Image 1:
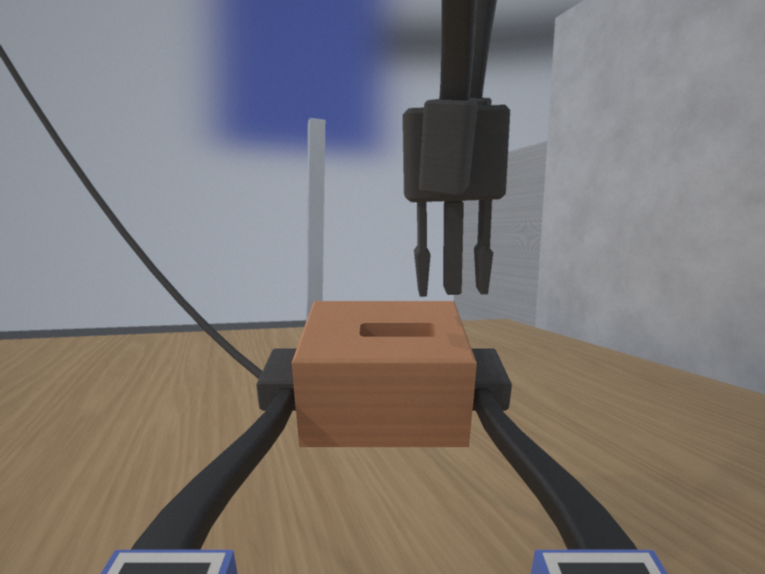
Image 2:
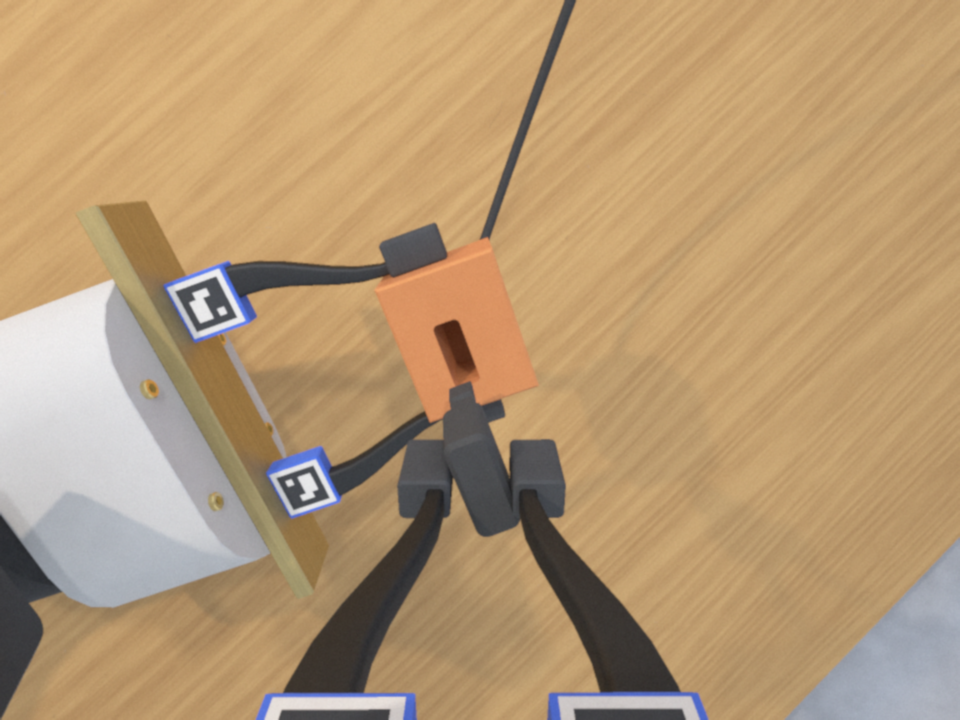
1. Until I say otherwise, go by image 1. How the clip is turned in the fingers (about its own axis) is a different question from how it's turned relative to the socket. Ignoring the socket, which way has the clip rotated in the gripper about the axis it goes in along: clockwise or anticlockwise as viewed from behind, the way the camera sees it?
anticlockwise

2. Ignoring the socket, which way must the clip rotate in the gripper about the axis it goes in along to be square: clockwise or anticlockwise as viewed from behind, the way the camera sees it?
clockwise

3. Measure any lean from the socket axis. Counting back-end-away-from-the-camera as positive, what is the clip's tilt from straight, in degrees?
3.0 degrees

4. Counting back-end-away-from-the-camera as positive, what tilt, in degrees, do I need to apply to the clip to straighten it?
-3.0 degrees

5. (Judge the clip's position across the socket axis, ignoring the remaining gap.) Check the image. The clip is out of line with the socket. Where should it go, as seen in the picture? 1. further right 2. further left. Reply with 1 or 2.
2

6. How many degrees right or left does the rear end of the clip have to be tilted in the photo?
2.2° right.
